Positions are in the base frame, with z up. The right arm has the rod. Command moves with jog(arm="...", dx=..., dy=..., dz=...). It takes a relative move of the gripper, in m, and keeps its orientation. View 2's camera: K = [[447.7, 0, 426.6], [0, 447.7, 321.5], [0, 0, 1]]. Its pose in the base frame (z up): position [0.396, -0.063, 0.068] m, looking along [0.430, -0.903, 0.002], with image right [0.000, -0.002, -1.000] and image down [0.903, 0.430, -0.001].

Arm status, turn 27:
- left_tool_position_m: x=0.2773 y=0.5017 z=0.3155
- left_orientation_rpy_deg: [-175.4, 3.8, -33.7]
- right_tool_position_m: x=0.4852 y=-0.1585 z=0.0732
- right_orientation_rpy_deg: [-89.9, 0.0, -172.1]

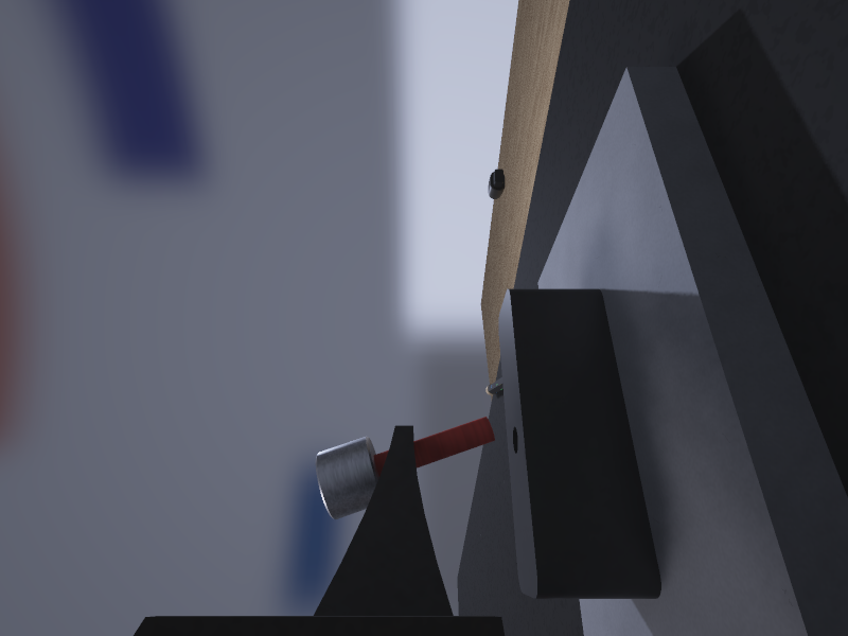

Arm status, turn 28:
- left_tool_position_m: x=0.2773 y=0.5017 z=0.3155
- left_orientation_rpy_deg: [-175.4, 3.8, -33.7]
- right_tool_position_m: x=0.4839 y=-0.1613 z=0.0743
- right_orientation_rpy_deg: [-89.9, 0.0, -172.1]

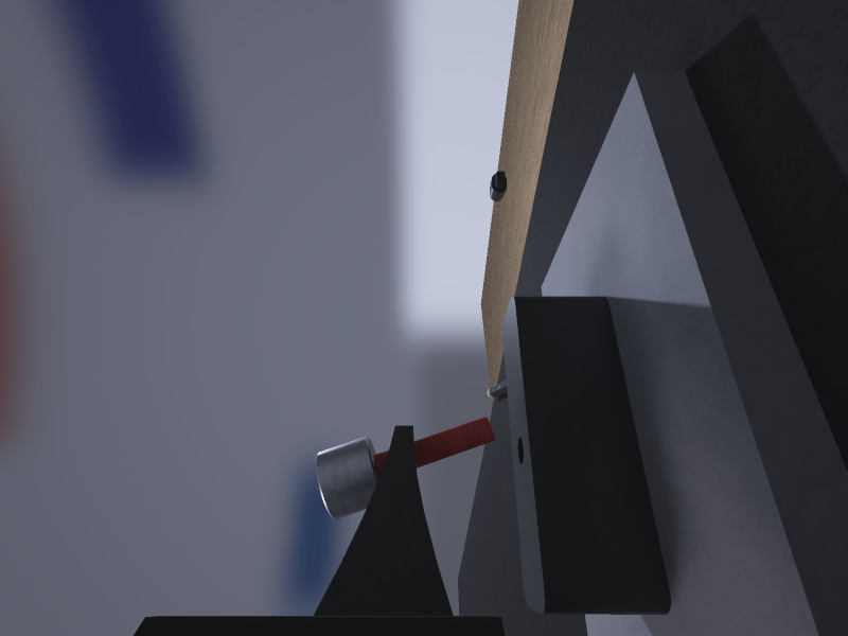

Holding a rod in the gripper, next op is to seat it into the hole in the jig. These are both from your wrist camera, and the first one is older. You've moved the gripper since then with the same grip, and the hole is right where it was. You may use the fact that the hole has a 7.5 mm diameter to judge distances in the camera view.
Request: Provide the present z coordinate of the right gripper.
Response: 0.0743
